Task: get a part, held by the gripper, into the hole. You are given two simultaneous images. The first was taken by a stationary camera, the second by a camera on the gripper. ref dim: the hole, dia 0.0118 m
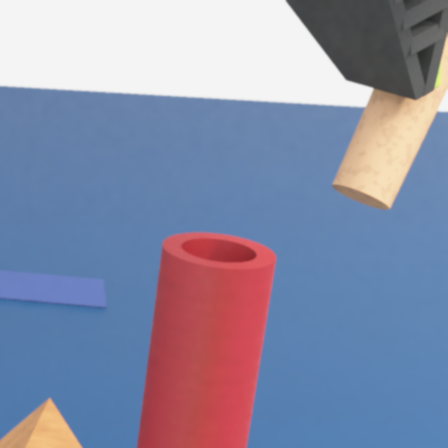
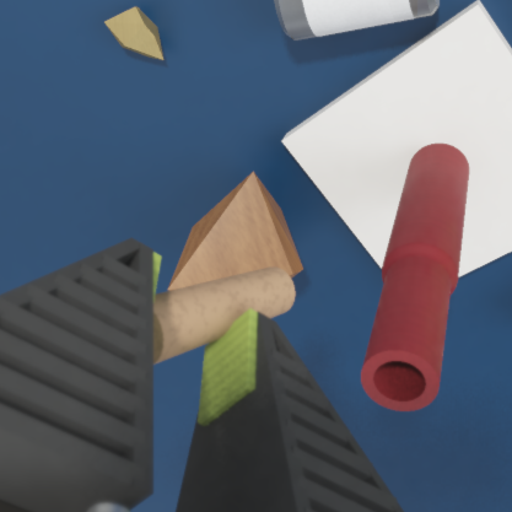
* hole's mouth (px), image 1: [218, 250]
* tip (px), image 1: [360, 197]
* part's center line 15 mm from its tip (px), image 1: [396, 118]
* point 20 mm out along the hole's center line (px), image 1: [236, 125]
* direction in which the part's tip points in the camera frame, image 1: [-0.42, 0.91, -0.01]
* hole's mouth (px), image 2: [399, 381]
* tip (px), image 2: [275, 290]
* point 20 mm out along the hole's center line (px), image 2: [387, 442]
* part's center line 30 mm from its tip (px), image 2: [181, 320]
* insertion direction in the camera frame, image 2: [0.28, -0.51, 0.81]
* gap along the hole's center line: 4 mm
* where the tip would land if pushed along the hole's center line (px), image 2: [279, 280]
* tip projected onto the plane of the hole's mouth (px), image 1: [356, 219]

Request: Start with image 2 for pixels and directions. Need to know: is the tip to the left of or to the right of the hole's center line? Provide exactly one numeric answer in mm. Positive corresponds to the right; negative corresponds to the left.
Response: -32

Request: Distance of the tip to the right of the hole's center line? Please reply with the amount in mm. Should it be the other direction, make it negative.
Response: -32

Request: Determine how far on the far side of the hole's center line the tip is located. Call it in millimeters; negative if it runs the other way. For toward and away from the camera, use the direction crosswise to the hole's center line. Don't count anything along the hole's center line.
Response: -17

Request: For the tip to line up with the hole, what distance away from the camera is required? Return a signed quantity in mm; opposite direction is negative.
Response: +17

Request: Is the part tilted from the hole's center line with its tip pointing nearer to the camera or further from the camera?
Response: further

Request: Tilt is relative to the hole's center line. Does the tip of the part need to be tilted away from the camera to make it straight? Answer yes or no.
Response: no
